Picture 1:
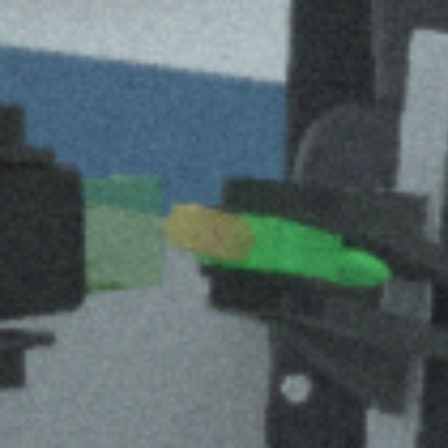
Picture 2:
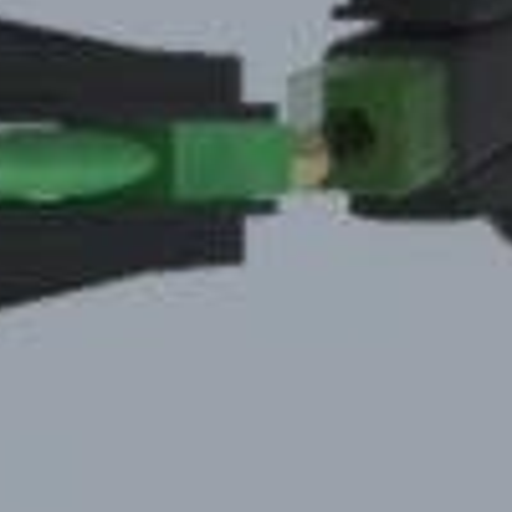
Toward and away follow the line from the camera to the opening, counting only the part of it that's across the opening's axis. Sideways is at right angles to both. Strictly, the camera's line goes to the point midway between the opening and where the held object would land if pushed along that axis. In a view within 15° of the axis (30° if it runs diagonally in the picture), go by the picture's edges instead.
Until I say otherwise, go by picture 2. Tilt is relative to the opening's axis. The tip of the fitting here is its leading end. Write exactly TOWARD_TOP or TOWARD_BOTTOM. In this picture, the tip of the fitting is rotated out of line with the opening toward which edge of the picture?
TOWARD_BOTTOM

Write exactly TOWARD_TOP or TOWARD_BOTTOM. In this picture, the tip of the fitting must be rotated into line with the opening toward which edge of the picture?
TOWARD_TOP
